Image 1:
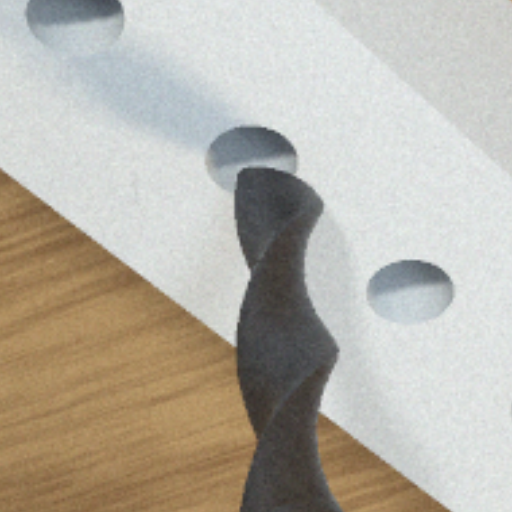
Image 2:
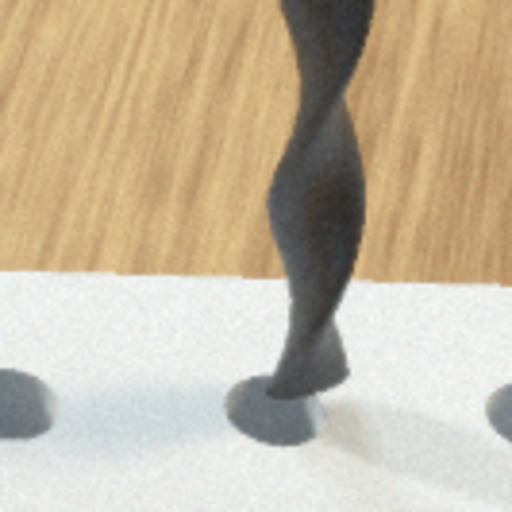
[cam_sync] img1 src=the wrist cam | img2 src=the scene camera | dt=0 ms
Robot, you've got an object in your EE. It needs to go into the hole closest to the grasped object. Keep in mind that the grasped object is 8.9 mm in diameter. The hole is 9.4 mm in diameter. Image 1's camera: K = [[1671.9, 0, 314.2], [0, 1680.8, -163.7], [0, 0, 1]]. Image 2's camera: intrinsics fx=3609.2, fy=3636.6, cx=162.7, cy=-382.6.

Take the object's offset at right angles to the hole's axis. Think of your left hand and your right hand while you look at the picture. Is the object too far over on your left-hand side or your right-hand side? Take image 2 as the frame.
It's too far over on the right-hand side.
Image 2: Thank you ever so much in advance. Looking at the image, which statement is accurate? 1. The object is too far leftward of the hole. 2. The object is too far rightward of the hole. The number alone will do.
2
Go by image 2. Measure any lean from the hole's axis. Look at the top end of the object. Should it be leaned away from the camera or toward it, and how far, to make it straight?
Toward the camera, 7 degrees
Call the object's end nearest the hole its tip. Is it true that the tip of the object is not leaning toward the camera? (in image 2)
No
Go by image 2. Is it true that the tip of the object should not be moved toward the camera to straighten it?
Yes
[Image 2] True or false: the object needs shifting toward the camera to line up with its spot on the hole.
True
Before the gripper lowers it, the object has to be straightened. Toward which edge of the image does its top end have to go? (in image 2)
Right
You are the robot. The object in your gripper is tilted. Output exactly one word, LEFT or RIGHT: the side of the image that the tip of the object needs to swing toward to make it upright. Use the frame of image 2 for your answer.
LEFT
